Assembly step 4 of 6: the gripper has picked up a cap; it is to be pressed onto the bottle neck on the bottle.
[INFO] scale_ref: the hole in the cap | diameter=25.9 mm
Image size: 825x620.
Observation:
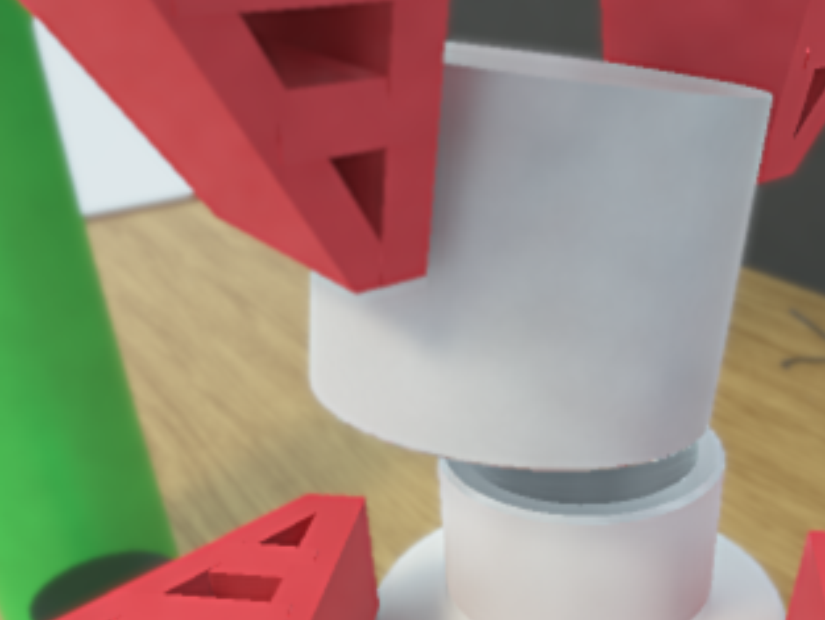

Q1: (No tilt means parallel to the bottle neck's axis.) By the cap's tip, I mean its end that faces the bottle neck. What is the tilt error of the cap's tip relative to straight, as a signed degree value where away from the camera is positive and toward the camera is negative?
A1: -6°
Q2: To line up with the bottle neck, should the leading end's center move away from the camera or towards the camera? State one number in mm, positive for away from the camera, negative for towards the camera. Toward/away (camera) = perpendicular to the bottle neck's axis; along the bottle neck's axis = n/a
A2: 2.8
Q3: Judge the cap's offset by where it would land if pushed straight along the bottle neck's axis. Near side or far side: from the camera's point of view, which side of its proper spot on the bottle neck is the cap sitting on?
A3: Near side
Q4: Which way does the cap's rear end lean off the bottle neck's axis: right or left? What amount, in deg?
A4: right, 6 deg
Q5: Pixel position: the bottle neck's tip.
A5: (581, 443)
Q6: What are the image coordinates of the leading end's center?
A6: (513, 391)
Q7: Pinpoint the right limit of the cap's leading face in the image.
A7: (707, 412)
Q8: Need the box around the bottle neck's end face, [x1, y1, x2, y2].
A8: [444, 385, 718, 516]
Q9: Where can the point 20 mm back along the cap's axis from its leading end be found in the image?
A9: (540, 117)
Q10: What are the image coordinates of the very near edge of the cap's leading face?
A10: (508, 470)
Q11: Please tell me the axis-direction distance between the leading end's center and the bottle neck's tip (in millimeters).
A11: 6.1 mm
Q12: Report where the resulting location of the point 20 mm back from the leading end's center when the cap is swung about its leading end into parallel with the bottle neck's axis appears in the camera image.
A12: (507, 119)
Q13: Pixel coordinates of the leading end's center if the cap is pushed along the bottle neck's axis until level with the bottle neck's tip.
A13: (514, 460)
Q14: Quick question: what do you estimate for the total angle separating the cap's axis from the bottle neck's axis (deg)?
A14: 9 deg
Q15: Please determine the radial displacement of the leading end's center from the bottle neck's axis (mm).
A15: 6.2 mm
